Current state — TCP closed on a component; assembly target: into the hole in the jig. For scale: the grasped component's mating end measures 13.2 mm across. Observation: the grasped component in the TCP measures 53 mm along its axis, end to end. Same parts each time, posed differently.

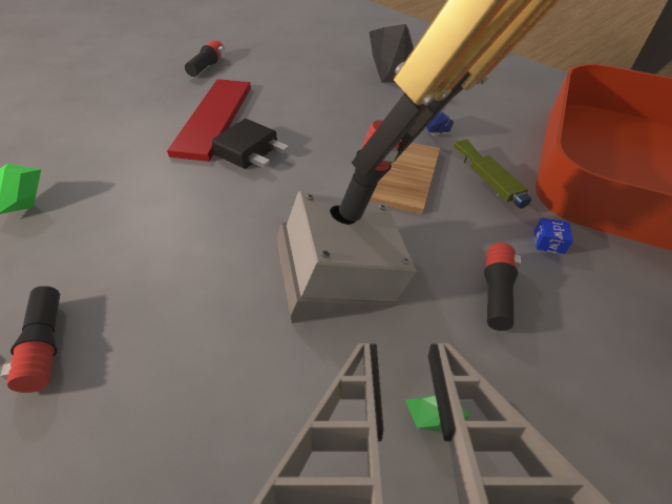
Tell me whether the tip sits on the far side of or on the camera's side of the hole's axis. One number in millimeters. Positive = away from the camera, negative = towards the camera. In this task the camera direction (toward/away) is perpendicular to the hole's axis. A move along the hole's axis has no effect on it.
2
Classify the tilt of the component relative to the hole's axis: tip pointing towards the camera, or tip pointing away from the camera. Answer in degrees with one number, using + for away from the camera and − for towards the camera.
2
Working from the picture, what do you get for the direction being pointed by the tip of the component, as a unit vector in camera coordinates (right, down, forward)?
[-0.31, 0.66, 0.69]
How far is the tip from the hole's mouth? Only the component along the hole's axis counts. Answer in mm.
2 mm

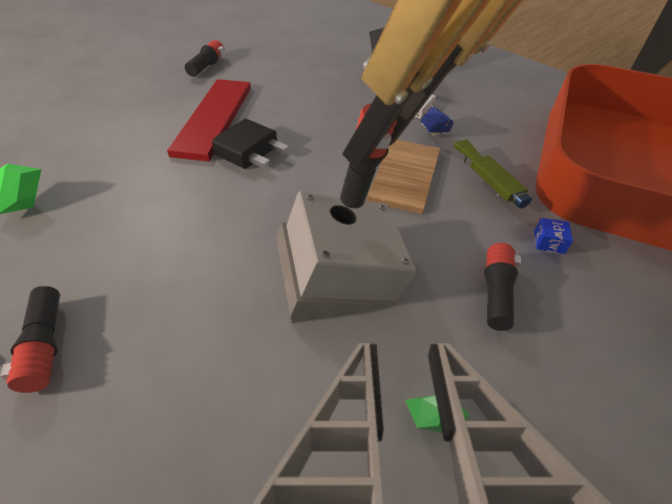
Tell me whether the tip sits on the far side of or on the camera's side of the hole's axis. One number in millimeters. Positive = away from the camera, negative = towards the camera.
-2
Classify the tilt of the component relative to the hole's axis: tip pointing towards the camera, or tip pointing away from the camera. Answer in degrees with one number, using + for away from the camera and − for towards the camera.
11
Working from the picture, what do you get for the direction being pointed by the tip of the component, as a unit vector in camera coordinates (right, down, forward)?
[-0.19, 0.58, 0.79]
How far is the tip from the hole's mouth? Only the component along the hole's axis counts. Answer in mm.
12 mm

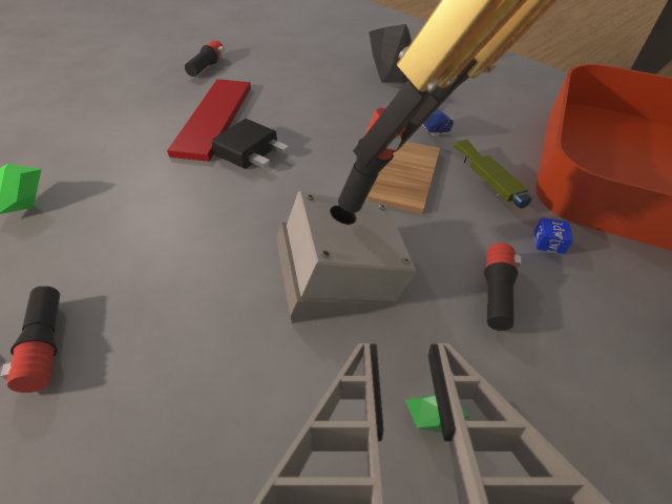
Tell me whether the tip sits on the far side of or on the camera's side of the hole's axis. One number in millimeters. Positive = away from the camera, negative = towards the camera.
0
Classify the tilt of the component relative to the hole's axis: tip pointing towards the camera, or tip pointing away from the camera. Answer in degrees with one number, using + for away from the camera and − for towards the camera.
0
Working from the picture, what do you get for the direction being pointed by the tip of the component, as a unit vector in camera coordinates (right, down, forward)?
[-0.35, 0.67, 0.65]
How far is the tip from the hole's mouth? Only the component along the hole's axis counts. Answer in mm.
8 mm

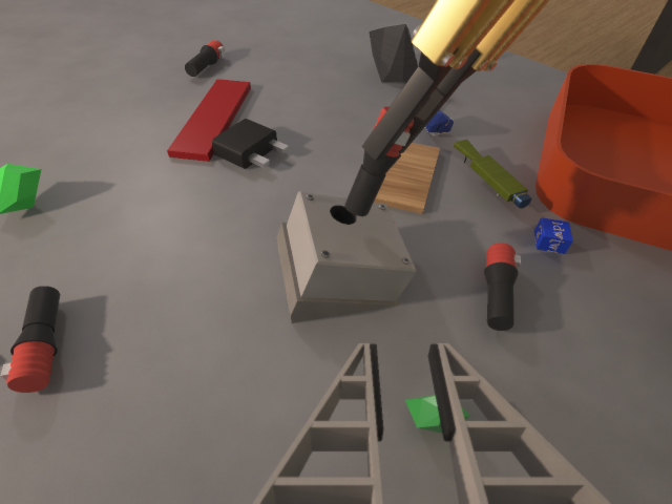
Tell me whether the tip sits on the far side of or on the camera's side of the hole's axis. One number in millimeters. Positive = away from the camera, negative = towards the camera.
-4
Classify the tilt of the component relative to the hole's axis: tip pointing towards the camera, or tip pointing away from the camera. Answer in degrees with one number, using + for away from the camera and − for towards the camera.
-8
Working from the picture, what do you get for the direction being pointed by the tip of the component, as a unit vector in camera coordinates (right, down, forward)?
[-0.34, 0.76, 0.54]
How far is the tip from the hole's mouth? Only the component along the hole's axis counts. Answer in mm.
10 mm

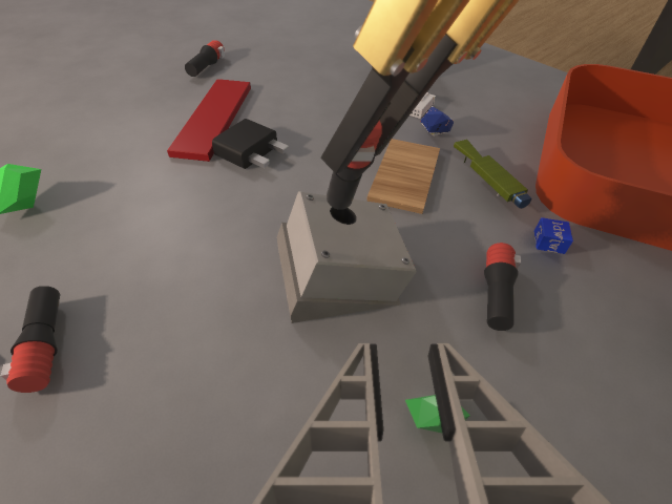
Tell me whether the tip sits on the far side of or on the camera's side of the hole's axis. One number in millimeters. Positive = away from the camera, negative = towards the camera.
-11
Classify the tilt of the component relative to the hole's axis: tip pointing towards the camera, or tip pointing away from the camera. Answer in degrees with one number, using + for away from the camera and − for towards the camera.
21
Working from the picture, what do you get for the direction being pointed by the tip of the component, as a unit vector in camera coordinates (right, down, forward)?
[-0.18, 0.43, 0.89]
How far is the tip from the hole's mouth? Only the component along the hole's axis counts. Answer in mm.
15 mm
